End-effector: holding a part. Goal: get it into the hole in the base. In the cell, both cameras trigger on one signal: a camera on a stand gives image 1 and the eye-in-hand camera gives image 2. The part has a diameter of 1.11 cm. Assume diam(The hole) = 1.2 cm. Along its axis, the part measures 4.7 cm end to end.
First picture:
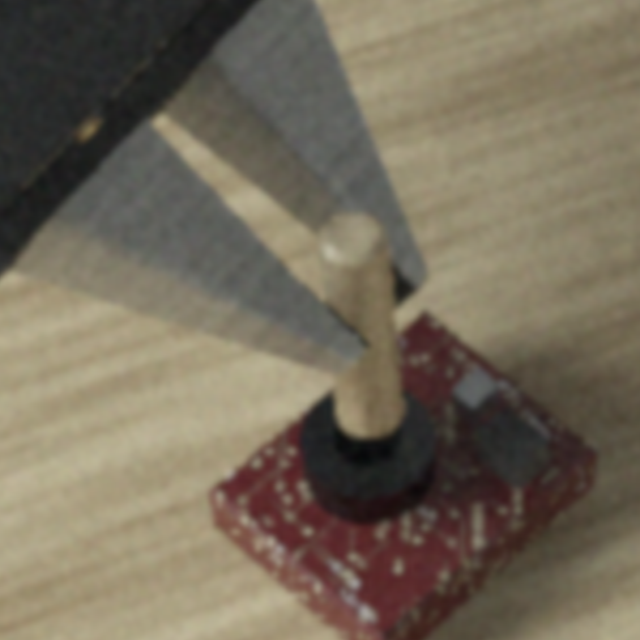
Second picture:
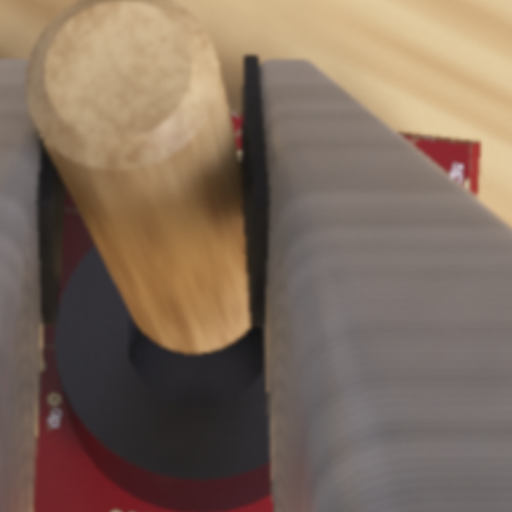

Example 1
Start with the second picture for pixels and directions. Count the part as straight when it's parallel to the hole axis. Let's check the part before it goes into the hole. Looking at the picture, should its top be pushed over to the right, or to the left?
Right
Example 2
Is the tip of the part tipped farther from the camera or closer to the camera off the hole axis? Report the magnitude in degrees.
farther, 6°
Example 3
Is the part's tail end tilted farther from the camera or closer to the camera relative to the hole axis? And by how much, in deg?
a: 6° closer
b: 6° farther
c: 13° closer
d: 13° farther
a
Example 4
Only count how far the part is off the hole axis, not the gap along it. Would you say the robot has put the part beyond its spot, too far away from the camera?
Yes
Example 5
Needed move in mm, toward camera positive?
1.1 mm
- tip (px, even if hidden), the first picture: [370, 416]
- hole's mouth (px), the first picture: [367, 438]
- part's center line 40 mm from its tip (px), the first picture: [355, 261]
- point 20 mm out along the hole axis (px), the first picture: [363, 377]
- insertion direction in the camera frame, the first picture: [-0.05, 0.49, 0.87]
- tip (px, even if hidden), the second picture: [196, 286]
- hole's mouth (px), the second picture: [198, 335]
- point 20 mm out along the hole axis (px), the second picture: [196, 242]
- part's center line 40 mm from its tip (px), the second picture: [133, 109]
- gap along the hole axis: 8.3 mm
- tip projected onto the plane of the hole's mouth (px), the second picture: [197, 322]
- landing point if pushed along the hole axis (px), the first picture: [372, 440]
